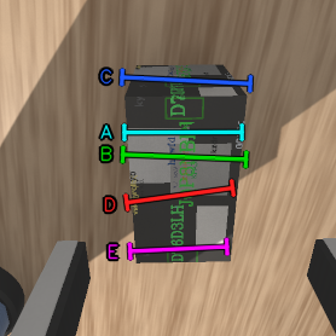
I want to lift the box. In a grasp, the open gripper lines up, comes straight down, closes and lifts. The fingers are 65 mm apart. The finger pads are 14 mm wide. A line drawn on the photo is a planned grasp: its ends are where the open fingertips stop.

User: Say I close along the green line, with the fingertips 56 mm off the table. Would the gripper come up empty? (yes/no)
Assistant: no
